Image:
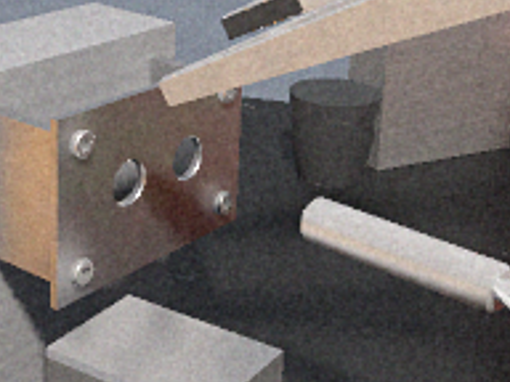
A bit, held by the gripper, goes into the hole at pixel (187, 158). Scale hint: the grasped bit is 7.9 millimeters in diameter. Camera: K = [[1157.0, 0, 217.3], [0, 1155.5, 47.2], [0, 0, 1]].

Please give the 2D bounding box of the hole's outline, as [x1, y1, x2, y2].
[174, 137, 201, 178]
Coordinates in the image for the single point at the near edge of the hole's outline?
x=175, y=154
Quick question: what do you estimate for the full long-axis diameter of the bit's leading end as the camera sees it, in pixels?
36 px
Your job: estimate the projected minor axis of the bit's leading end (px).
20 px
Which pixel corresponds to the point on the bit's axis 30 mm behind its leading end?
x=463, y=275
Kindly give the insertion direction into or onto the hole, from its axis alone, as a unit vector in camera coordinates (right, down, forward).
[-0.79, -0.20, 0.59]
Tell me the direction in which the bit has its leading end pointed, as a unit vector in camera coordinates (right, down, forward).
[-0.74, -0.21, 0.63]
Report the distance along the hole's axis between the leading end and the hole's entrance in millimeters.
33.7 mm
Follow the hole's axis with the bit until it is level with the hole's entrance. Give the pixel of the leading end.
x=164, y=167
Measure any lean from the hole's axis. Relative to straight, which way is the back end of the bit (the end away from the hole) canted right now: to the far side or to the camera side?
Camera side
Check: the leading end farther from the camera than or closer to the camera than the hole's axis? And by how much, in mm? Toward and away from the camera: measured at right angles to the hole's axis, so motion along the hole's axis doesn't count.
Closer, 6.1 mm
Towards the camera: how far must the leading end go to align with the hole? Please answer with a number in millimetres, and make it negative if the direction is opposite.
-6.1
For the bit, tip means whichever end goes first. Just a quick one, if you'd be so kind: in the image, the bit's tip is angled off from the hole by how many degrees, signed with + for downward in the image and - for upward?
-2°
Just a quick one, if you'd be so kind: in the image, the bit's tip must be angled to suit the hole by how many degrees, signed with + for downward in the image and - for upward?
+2°
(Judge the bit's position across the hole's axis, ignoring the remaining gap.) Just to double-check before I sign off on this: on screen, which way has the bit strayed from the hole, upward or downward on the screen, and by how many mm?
Downward, 3.2 mm
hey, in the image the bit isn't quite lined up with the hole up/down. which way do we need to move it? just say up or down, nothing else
up
